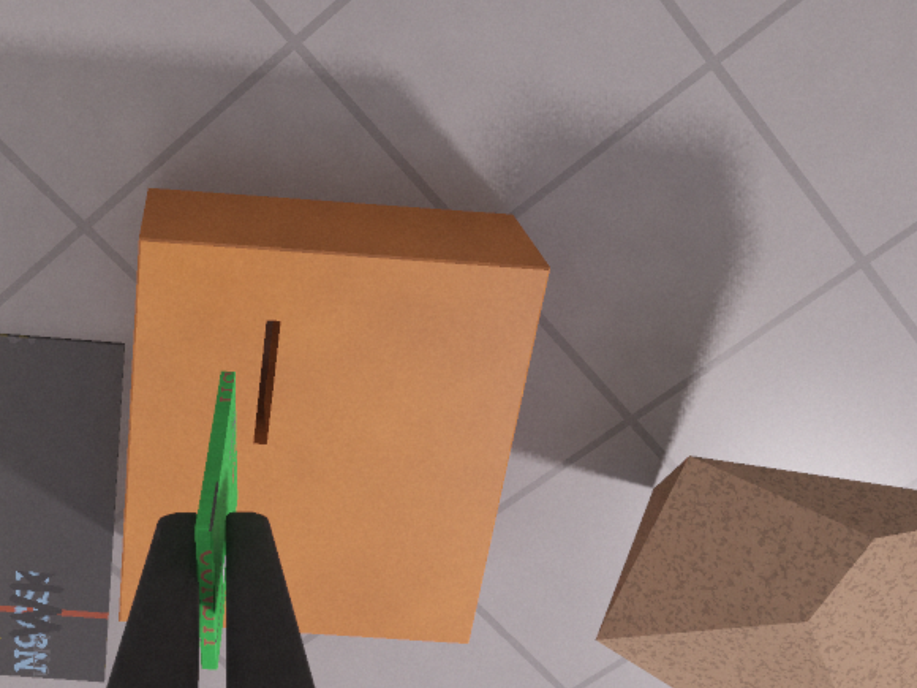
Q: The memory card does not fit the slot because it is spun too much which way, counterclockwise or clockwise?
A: counterclockwise
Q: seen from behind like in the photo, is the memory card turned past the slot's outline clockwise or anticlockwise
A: anticlockwise
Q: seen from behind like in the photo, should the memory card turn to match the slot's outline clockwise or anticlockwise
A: clockwise
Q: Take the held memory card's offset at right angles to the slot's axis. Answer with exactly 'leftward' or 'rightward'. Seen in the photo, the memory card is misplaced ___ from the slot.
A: leftward
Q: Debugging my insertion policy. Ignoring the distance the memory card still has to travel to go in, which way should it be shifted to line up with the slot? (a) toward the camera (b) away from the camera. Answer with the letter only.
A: b
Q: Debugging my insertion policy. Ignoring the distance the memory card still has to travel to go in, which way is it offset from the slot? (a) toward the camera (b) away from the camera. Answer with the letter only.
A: a
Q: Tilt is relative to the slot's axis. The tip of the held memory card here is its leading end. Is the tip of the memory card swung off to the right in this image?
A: Yes.
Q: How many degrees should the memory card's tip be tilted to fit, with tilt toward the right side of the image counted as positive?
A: -6°
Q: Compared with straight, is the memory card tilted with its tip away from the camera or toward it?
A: It's tilted with its tip toward the camera.
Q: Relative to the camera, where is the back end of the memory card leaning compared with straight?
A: Away from the camera
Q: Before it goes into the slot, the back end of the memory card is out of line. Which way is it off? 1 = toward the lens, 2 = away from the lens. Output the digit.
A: 2
